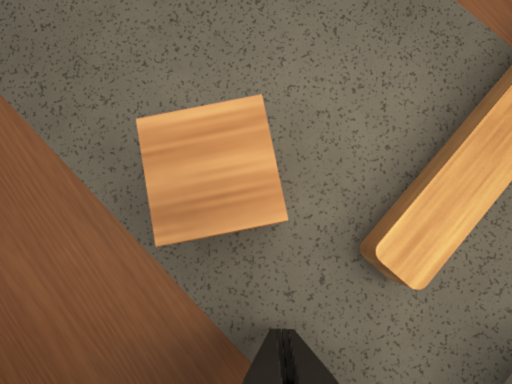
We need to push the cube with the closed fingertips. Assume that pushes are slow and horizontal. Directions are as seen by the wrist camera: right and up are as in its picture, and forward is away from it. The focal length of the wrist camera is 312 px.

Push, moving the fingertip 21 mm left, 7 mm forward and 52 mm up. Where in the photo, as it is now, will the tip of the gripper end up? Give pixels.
(235, 217)

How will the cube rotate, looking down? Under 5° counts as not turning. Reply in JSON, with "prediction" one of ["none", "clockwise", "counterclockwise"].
{"prediction": "none"}

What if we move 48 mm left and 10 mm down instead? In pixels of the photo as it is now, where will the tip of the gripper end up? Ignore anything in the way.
(173, 355)

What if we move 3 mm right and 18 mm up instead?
(288, 292)
